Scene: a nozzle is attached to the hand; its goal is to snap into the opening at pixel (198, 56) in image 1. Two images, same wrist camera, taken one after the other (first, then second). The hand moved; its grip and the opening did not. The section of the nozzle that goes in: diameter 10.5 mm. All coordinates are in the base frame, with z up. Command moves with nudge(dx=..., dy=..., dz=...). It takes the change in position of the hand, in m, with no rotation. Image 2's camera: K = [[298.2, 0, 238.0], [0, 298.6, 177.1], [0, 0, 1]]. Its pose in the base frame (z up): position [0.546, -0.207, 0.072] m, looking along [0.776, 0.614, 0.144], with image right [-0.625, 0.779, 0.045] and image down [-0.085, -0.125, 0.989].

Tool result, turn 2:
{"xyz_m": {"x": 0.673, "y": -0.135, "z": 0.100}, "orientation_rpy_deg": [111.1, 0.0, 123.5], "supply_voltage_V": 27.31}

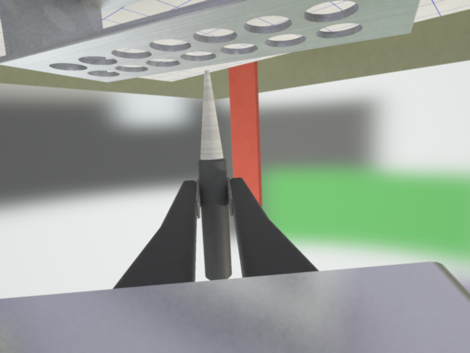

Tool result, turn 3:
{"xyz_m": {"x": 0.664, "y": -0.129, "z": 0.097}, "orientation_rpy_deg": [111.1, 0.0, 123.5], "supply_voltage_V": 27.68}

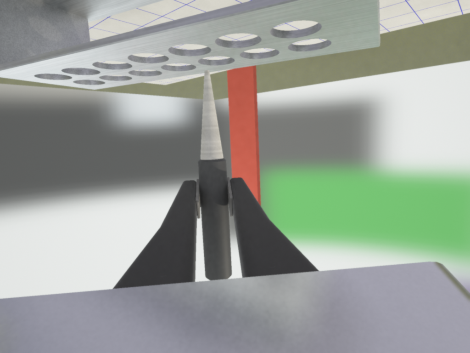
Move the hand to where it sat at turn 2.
nudge(dx=0.009, dy=-0.006, dz=0.003)
